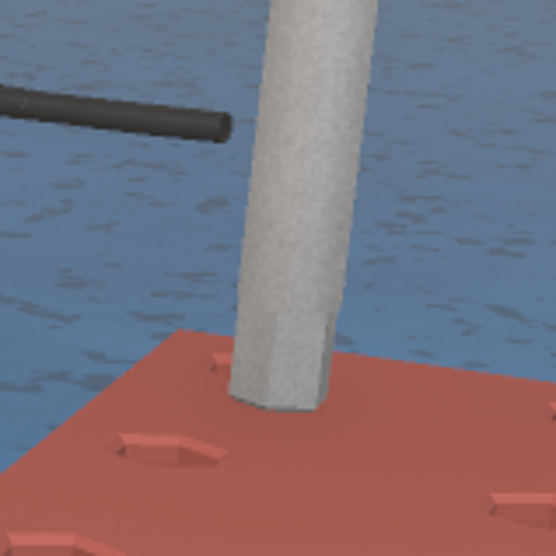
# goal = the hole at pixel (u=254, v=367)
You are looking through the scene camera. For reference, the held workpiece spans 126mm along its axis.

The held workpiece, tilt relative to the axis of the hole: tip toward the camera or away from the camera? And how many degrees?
toward, 1 degree
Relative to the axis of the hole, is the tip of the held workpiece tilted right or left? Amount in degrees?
left, 1 degree
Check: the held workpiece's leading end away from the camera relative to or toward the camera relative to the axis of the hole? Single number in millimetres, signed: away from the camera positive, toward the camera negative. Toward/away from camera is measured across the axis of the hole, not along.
-14
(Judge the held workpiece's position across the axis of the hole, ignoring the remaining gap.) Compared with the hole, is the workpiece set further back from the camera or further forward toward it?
Further forward
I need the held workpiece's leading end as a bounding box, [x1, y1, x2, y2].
[235, 391, 318, 413]
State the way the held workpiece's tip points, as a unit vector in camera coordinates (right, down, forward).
[-0.07, 0.98, 0.21]
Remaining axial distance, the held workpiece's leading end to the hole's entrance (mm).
0 mm
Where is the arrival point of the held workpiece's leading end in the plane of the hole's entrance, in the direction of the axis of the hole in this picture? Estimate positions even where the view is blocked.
(276, 405)
